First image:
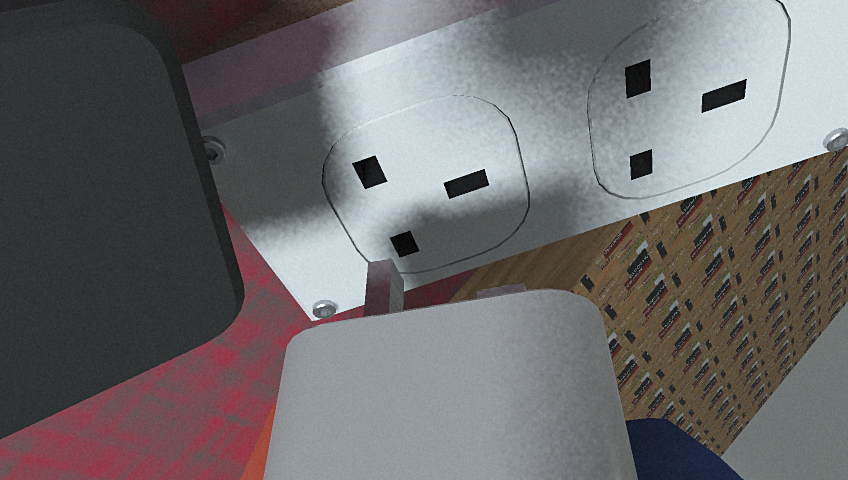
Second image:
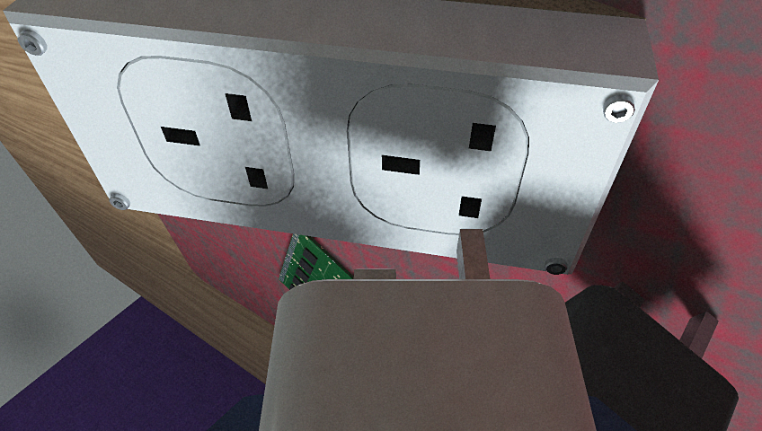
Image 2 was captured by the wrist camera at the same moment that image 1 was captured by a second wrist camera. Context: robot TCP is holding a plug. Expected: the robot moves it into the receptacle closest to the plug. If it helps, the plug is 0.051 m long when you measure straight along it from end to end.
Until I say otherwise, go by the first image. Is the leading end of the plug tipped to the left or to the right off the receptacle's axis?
Right
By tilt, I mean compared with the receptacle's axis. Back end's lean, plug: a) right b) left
b
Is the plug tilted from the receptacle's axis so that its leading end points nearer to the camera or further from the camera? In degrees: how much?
Nearer, 1 degree
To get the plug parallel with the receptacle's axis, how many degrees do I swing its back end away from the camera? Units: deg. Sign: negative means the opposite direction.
-1
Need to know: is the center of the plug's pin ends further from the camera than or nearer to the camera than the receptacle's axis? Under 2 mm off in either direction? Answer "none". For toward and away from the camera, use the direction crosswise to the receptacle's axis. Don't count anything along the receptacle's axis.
none
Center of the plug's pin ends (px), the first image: (459, 298)
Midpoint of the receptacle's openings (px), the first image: (431, 196)
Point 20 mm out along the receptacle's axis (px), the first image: (451, 267)
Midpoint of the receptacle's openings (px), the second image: (433, 169)
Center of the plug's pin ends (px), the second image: (413, 273)
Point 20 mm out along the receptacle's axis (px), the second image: (420, 237)
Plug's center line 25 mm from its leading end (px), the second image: (418, 397)
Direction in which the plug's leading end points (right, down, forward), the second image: [0.00, -0.76, 0.65]
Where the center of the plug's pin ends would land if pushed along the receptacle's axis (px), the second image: (433, 172)
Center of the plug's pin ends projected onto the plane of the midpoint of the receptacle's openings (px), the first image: (430, 192)
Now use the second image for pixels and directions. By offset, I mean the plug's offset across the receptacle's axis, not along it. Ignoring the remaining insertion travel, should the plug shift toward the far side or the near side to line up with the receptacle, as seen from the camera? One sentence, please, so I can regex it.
It should shift toward the near side.
